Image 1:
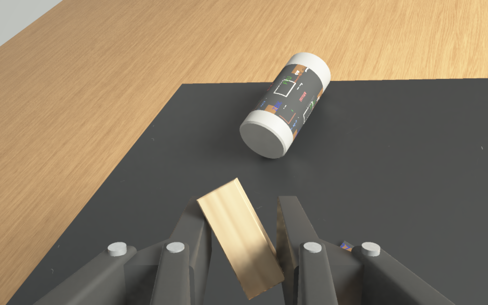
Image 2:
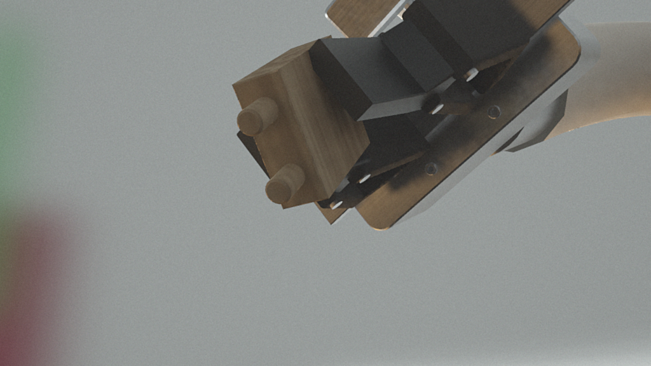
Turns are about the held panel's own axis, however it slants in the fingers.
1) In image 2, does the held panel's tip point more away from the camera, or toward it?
toward
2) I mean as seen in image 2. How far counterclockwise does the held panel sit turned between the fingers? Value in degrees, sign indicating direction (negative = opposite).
-28
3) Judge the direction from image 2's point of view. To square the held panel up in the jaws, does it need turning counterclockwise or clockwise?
counterclockwise
